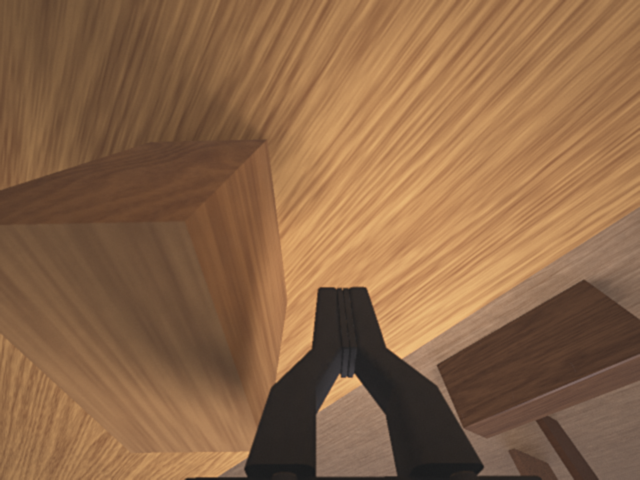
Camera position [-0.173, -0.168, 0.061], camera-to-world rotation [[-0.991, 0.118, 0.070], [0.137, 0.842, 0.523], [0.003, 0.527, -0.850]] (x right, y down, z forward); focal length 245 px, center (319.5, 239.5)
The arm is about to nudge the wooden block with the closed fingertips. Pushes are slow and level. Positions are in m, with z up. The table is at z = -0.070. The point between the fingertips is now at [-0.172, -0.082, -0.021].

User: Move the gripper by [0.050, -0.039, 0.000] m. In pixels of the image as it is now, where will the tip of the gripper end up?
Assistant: [208, 245]

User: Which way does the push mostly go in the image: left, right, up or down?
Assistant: left

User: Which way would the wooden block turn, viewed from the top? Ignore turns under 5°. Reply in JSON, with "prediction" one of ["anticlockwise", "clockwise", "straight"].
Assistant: {"prediction": "anticlockwise"}

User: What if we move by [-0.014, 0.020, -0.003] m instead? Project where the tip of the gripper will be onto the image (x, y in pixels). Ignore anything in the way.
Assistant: [371, 322]

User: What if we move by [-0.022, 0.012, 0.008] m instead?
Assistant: [392, 327]

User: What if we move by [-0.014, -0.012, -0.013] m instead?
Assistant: [366, 261]
